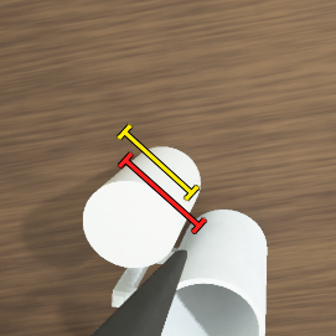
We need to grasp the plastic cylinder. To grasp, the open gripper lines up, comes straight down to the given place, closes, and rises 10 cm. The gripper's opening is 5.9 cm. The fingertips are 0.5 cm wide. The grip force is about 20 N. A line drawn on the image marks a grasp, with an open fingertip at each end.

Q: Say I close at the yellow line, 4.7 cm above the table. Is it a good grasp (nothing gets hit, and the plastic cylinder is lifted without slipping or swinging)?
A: No
